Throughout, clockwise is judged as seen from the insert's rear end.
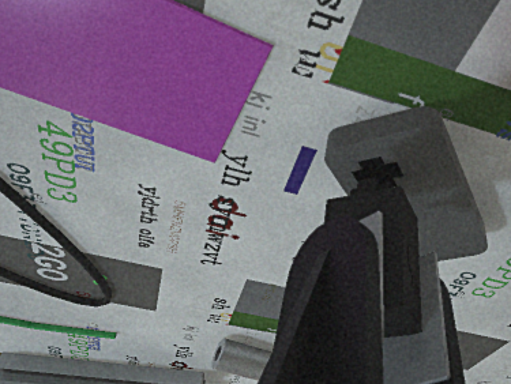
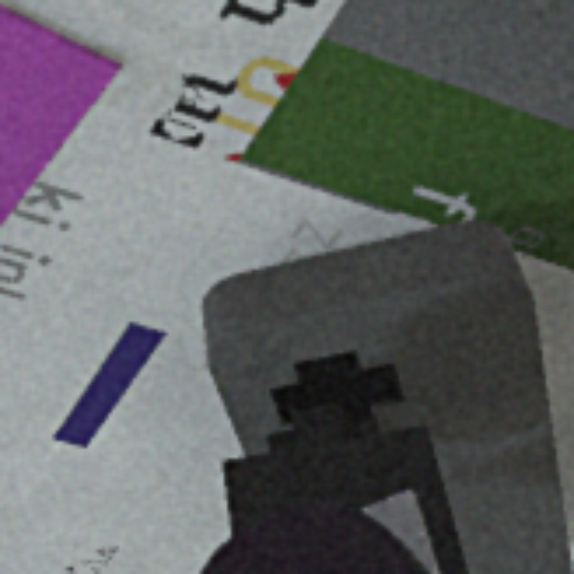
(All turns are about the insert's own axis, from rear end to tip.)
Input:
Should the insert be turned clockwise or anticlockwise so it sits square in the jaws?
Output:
Anticlockwise
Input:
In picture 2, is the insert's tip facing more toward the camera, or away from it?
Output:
Away
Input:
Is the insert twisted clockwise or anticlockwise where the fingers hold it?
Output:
Clockwise
